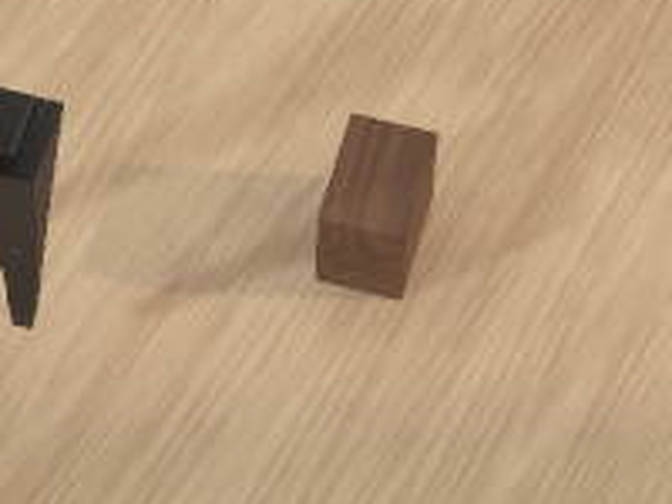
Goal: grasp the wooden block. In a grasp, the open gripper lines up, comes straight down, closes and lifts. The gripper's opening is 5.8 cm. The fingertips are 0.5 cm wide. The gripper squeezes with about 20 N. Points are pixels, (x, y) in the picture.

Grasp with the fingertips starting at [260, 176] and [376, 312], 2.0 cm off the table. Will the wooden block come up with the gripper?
No.
